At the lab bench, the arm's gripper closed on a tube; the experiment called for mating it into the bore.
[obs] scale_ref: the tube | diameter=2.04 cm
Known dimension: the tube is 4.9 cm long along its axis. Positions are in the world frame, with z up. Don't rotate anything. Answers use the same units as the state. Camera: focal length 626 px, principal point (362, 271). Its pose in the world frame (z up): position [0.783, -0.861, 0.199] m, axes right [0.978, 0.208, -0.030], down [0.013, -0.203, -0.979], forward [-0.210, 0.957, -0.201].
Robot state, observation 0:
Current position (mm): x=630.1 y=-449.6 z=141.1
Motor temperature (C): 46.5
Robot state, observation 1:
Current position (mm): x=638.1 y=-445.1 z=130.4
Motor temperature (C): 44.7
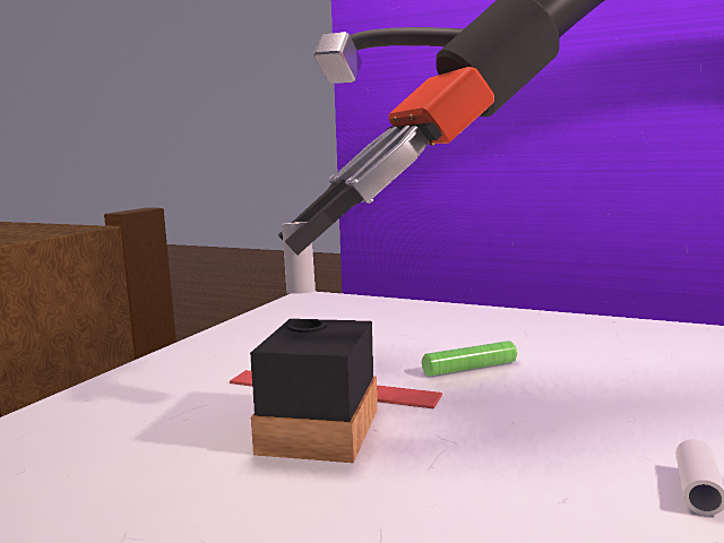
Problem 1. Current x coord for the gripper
638.1 mm
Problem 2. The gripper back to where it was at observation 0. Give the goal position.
x=630.1 y=-449.6 z=141.1
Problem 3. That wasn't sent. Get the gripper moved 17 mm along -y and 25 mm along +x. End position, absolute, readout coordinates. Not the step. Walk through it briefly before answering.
Now at x=638.1 y=-445.1 z=130.4
Move by x=25.0 y=-17.0 z=0.0
x: 638.1 + 25.0 = 663.1
y: -445.1 - 17.0 = -462.1
z: 130.4 + 0.0 = 130.4
Answer: x=663.1 y=-462.1 z=130.4
